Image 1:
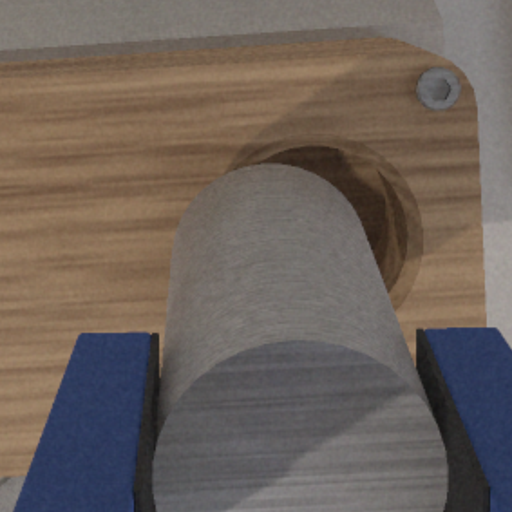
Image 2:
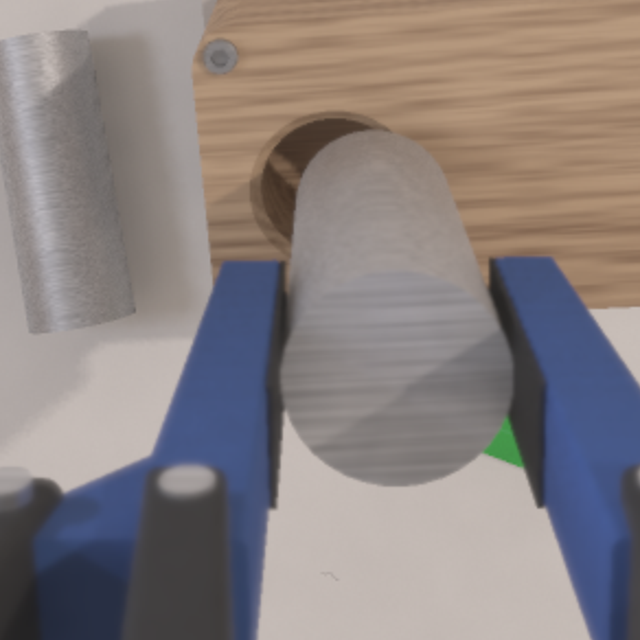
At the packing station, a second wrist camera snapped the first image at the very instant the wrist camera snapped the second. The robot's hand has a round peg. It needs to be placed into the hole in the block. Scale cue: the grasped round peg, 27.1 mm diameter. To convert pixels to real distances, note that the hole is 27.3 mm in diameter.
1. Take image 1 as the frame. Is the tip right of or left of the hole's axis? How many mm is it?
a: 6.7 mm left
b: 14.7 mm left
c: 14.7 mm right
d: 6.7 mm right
a
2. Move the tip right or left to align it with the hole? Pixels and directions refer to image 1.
Right
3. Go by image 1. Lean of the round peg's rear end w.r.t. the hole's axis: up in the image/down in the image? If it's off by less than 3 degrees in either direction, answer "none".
Down
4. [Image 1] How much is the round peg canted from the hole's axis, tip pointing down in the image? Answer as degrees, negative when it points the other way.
-5
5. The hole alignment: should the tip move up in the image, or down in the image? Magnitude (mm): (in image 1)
0.9 mm up
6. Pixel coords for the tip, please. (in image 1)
(269, 258)
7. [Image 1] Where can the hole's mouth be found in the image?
(314, 241)
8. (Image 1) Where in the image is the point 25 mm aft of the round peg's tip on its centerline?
(277, 316)
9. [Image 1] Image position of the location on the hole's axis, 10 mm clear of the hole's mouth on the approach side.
(318, 254)
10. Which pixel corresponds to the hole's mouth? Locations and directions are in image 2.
(334, 192)
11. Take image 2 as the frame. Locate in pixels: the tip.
(373, 205)
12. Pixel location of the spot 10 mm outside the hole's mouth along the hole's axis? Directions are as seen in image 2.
(335, 212)
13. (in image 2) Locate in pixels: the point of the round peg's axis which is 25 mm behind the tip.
(379, 250)
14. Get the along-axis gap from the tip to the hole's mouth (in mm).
8.7
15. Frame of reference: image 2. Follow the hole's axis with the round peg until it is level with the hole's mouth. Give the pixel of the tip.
(371, 187)
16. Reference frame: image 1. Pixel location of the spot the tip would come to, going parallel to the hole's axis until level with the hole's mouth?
(267, 247)
